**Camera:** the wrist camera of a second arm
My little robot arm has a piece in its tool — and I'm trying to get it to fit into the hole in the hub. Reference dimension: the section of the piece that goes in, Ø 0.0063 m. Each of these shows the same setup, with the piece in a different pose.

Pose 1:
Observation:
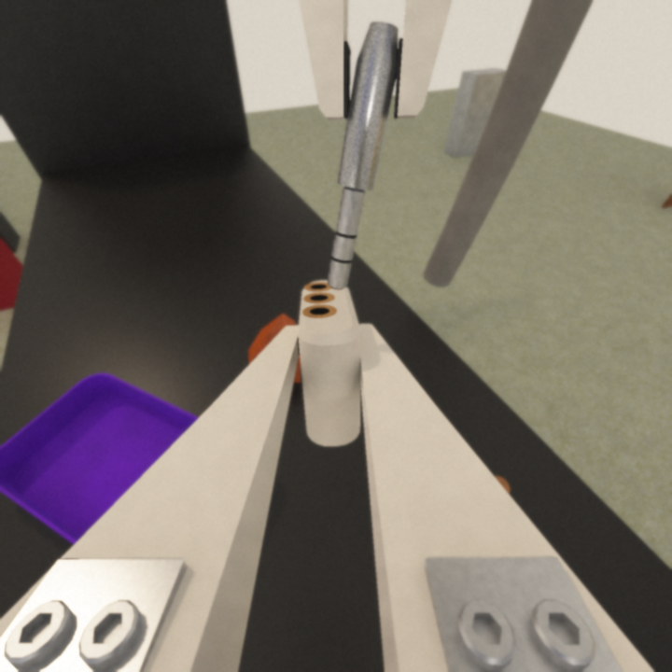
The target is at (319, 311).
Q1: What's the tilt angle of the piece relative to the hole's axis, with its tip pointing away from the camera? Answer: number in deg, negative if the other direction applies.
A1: 3
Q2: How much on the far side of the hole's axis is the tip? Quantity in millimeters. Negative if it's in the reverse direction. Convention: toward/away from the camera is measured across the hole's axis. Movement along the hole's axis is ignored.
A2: 0.6
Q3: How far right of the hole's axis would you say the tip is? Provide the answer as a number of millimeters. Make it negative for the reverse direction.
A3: 5.8

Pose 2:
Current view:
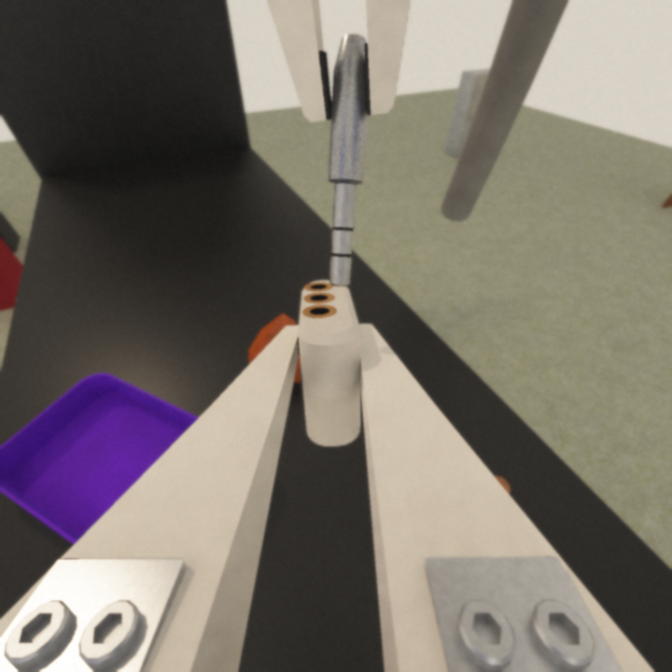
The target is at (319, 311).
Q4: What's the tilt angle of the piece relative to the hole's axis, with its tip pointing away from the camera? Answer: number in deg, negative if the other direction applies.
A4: -10
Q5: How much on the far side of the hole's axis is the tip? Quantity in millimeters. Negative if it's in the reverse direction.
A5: -1.4
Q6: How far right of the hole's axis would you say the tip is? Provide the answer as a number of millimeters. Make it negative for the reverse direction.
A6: 6.7

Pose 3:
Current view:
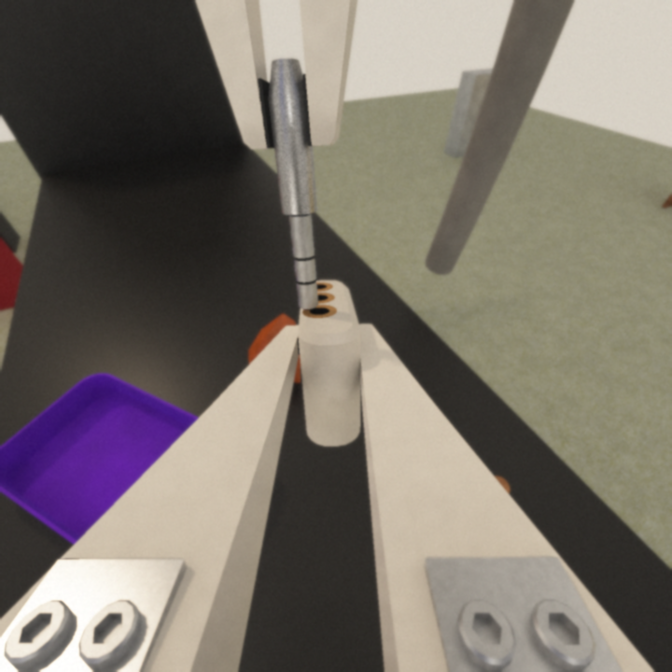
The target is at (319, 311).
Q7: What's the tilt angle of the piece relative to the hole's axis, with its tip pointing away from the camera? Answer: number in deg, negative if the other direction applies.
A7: 2
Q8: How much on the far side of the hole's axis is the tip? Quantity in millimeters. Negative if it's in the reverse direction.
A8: 1.0
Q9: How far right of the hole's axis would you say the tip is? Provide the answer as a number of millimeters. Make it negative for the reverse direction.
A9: -3.5
